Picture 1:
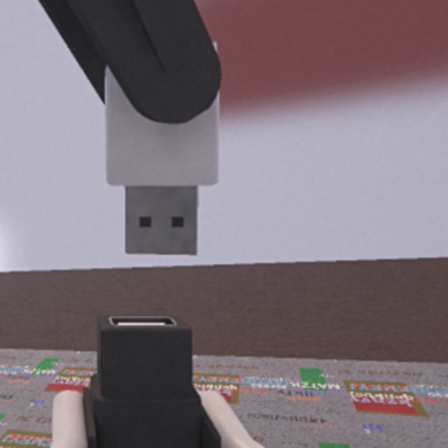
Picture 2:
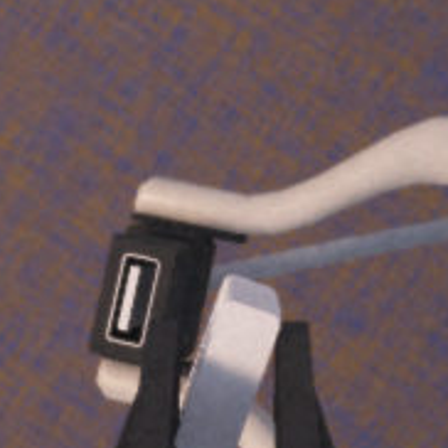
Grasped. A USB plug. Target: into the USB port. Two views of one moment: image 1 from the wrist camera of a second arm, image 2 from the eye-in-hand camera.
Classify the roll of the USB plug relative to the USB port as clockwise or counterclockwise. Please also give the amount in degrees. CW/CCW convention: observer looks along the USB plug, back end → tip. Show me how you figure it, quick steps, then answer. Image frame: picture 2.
Across its tip, its midline runs from (213, 329) to (244, 340)
Matched to the USB port, that would run from (213, 331) to (245, 338)
So it's rolled about 8° clockwise
Answer: 8° clockwise
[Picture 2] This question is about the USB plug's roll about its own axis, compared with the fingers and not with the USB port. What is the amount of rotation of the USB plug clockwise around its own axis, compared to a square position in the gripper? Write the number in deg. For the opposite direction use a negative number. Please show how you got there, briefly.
Across its tip, its midline runs from (213, 329) to (244, 340)
Square in the fingers, that would run from (212, 334) to (245, 335)
So it's rolled about 19° clockwise
Answer: 19
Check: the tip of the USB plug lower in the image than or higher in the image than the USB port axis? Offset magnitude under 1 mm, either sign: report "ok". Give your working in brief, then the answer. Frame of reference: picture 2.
Tip at (229, 335), USB port at (133, 299)
Gap along the axis ≈ 17.0 mm
Pushed straight in, it lands at (247, 324)
Its miss has a component of 23.7 px down in the image
Scale that way ≈ 6.75 px/mm
Offset = 23.7 / 6.75 = 3.5 mm
Answer: lower
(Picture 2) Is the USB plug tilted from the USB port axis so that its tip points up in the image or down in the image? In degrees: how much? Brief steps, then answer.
Tip at (229, 335)
30 mm back along its center line: (227, 375)
If it were straight, that would be at (186, 359)
The difference has a component of 15.2 px down in the image
At about 9.07 px/mm, that's 15.2 / 9.07 = 1.7 mm
Its back end leans asin(1.7 / 30) = 3° that way, so its tip points up in the image
Answer: 3° up
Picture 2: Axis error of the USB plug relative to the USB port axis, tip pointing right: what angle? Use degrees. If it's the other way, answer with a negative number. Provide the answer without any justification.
-9
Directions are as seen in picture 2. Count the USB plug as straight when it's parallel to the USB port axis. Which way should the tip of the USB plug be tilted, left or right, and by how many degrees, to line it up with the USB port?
Right, 9 degrees
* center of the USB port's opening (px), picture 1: (142, 321)
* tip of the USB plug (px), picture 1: (160, 251)
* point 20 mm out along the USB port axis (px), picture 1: (141, 224)
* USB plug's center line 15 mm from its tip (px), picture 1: (160, 165)
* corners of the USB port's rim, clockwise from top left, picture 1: (110, 318), (169, 318), (175, 325), (113, 325)
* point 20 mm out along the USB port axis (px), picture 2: (98, 309)
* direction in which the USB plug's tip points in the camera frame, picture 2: [-0.05, 0.07, 1.00]
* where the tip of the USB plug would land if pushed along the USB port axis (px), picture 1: (161, 351)
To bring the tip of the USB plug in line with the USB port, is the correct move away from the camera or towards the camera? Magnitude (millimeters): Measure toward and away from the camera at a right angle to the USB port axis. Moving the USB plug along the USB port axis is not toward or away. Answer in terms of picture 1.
17.6 mm away
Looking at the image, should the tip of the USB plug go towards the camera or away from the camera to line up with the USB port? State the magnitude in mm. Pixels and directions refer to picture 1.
17.6 mm away
